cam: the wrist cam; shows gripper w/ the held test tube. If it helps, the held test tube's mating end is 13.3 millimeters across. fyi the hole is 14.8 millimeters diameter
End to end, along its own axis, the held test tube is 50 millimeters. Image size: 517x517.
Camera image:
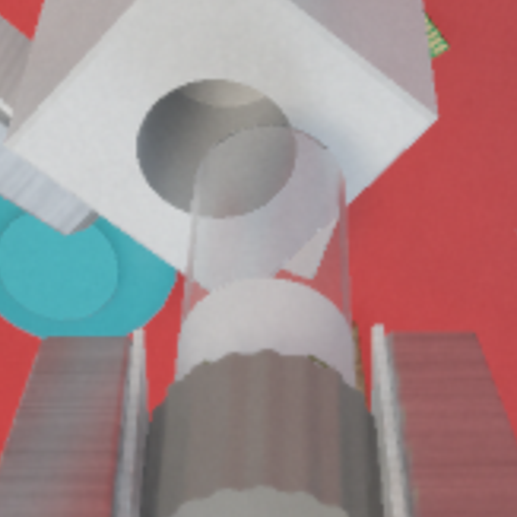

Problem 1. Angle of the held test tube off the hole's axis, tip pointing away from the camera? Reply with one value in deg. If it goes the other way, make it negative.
0.0
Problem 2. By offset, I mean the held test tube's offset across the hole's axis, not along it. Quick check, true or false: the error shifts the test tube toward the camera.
True
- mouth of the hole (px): (216, 150)
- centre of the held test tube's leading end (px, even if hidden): (270, 185)
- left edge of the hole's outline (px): (136, 146)
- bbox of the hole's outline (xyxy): [136, 79, 296, 218]
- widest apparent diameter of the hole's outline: 160 px
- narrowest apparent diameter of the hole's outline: 138 px
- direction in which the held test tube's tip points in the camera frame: [0.02, -0.49, 0.87]
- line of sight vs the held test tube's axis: 31.0 deg
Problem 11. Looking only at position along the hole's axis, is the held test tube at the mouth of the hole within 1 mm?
no
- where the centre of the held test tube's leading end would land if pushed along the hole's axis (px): (271, 138)
